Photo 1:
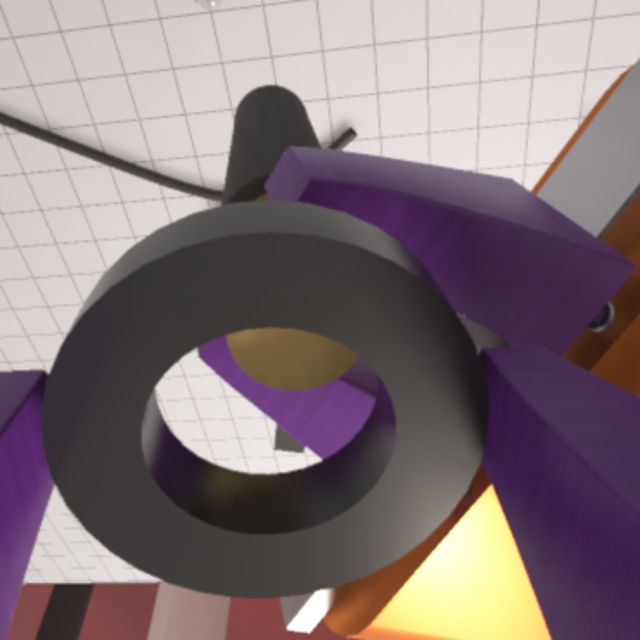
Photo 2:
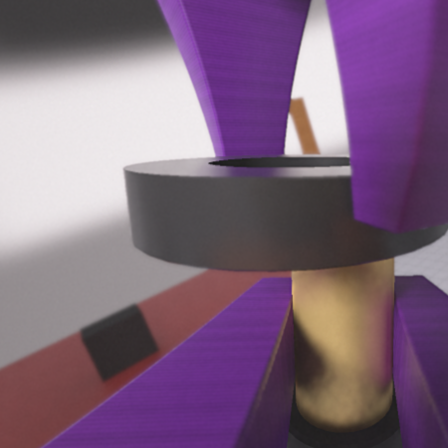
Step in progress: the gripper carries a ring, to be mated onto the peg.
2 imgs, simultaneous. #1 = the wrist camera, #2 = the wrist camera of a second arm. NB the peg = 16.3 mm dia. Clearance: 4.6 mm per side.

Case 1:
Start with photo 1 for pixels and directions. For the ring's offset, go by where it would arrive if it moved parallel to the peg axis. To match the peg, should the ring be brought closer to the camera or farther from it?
Closer
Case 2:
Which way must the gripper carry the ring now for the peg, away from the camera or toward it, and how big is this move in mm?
Toward the camera, 5.3 mm.
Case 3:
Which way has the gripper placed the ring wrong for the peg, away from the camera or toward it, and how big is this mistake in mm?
Away from the camera, 5.3 mm.
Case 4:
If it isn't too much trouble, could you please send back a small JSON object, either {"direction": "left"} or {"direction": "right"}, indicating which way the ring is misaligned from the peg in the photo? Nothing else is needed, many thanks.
{"direction": "left"}
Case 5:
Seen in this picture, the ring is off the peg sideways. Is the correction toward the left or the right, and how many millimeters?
Toward the right, 3.8 mm
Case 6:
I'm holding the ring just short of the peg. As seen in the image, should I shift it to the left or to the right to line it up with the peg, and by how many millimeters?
To the right, 3.8 mm
